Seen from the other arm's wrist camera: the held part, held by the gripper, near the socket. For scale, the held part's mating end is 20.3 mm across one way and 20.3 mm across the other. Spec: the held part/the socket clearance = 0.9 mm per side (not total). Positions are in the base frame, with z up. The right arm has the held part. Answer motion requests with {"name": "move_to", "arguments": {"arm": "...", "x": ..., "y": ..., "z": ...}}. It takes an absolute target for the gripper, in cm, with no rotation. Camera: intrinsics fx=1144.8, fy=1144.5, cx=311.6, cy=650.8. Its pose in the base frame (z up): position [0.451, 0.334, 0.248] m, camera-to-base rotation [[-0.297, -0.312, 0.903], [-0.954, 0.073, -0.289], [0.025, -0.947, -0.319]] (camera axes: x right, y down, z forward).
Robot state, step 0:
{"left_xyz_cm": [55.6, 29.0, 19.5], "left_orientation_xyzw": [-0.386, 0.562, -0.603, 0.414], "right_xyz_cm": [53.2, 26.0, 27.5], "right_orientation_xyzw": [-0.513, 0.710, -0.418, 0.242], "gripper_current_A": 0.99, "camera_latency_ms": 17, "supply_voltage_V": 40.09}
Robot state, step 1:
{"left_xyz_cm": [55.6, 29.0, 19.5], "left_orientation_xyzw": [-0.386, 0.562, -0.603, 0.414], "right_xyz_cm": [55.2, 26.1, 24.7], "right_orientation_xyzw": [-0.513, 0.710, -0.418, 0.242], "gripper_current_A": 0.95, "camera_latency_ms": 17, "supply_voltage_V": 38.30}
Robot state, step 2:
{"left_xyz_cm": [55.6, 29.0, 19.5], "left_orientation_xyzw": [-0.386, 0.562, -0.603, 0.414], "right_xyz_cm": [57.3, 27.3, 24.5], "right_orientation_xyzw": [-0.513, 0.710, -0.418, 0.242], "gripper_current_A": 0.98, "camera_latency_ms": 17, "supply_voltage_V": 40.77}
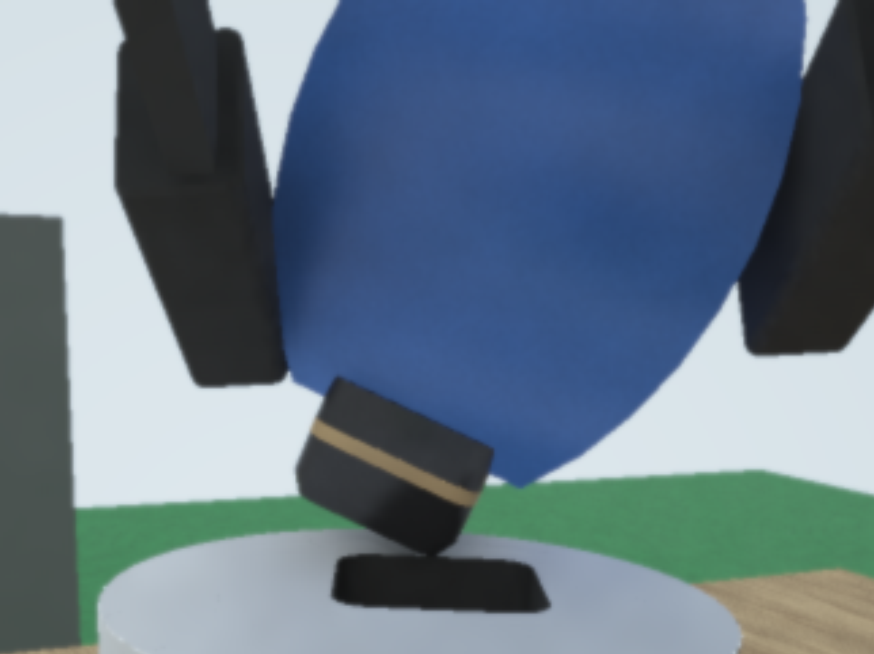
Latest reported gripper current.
0.98 A
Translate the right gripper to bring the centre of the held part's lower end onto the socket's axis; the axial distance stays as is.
{"name": "move_to", "arguments": {"arm": "right", "x": 55.5, "y": 27.3, "z": 24.5}}
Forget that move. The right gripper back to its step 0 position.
{"name": "move_to", "arguments": {"arm": "right", "x": 53.2, "y": 26.0, "z": 27.5}}
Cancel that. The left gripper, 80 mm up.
{"name": "move_to", "arguments": {"arm": "left", "x": 55.6, "y": 29.0, "z": 27.5}}
